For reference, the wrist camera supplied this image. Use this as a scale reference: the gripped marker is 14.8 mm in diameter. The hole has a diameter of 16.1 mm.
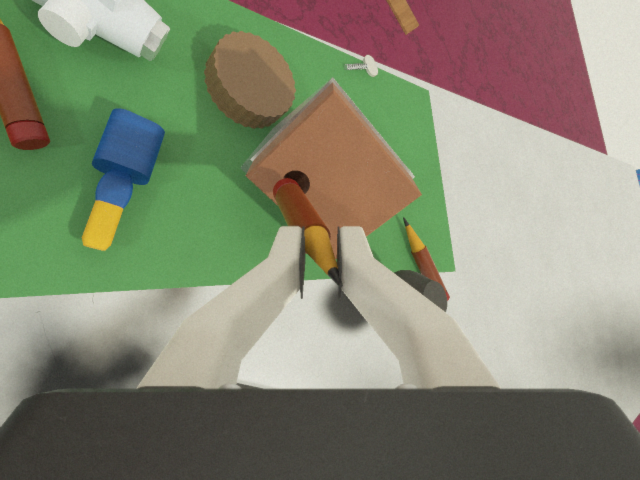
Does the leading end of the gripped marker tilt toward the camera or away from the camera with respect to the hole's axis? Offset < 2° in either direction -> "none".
Away
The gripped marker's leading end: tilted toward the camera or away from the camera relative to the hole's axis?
Away
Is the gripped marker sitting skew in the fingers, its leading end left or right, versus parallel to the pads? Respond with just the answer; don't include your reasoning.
Left
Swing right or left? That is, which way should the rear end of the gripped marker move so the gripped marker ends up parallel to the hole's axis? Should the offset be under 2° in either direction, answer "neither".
Left
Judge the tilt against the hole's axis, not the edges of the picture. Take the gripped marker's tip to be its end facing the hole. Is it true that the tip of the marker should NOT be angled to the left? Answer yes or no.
yes
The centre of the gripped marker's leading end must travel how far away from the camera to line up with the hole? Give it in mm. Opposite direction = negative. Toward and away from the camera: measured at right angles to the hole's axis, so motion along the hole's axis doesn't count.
-1.2
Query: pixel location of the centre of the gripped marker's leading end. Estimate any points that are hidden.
(285, 190)
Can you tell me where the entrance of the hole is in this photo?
(295, 183)
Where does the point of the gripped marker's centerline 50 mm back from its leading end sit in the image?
(310, 233)
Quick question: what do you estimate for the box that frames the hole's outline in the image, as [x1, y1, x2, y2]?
[281, 170, 309, 196]
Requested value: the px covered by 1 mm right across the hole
1.8
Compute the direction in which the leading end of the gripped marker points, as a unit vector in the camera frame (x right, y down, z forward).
[-0.30, -0.49, 0.82]
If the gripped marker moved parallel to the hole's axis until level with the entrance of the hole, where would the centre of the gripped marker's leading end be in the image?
(287, 183)
